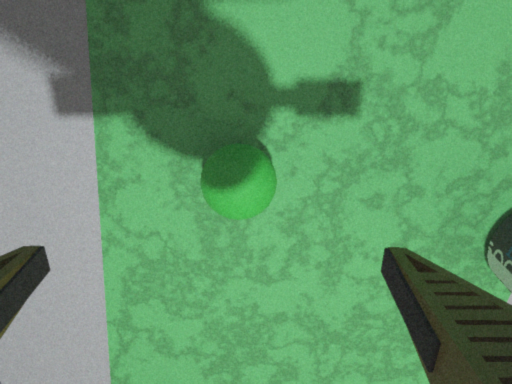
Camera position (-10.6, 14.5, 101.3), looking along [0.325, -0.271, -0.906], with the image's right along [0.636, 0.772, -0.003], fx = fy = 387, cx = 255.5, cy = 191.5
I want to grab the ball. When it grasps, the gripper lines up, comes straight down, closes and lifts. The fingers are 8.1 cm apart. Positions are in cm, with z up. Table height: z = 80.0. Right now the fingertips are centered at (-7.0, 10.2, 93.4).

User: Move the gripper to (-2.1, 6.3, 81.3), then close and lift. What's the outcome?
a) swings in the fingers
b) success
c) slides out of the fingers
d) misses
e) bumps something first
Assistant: d

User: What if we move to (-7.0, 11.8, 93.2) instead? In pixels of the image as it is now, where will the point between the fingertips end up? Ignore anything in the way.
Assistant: (263, 217)

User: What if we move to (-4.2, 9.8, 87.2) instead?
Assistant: (269, 220)

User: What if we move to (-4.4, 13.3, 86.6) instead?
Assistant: (330, 161)

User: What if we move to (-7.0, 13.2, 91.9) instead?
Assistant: (307, 164)
